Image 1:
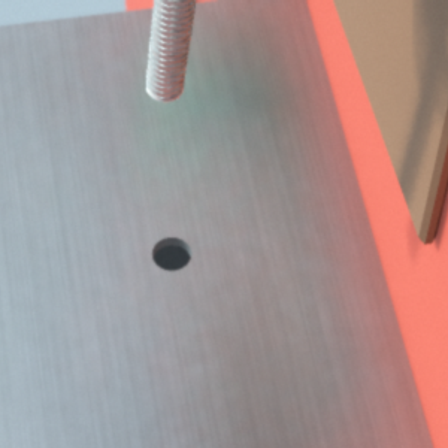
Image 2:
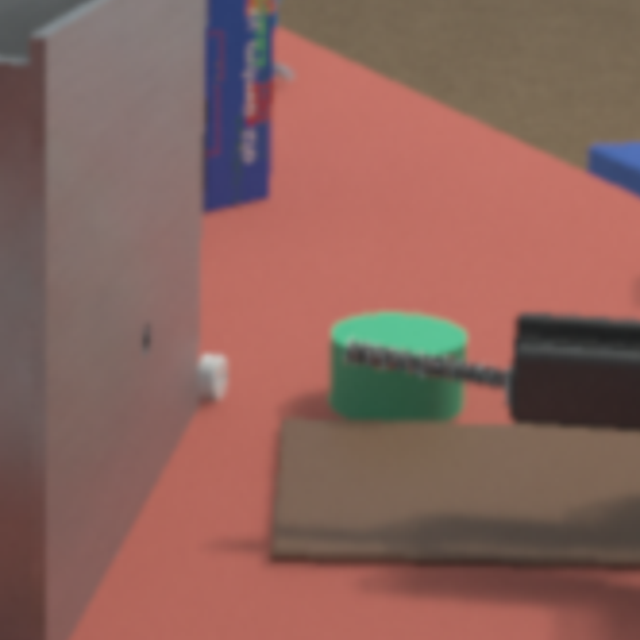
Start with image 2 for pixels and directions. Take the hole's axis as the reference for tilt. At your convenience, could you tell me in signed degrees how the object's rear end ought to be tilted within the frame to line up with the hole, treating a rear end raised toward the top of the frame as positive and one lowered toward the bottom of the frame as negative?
+6°
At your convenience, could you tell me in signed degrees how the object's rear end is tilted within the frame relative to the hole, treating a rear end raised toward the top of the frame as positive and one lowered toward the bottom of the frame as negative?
-6°
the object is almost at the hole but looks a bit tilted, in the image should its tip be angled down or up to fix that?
its tip should be angled down.
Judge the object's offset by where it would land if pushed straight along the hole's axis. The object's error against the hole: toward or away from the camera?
Away
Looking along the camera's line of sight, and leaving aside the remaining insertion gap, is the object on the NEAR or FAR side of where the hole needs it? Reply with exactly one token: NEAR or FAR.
FAR
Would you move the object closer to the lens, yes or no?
Yes
